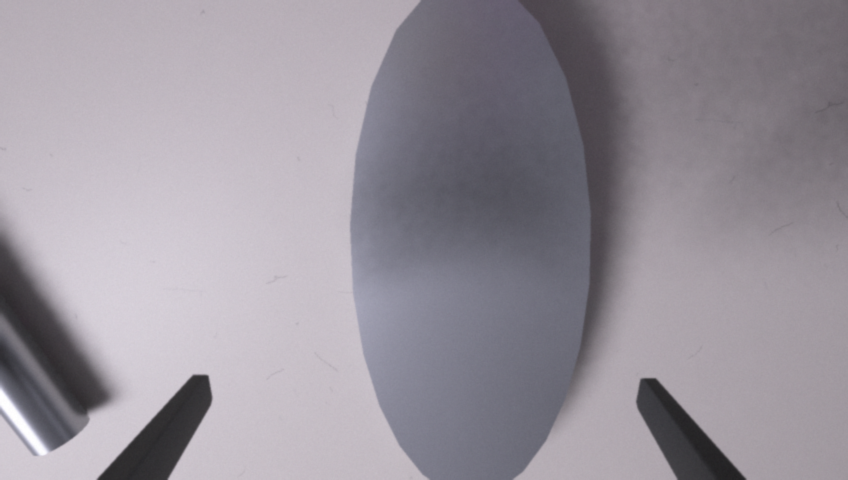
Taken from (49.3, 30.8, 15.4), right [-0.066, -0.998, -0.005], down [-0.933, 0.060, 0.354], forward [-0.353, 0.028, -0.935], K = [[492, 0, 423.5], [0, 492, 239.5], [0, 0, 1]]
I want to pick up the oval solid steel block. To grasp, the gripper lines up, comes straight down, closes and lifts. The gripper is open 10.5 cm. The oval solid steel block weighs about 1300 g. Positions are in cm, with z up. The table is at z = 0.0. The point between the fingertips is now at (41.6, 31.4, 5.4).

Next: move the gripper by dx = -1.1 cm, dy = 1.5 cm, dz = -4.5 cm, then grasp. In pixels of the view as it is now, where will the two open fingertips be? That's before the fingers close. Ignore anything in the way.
(229, 331) and (538, 333)

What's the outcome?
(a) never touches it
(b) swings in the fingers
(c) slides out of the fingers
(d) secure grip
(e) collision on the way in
e

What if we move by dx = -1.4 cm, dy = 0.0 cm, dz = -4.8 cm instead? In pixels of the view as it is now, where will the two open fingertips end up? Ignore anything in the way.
(276, 334) and (578, 336)
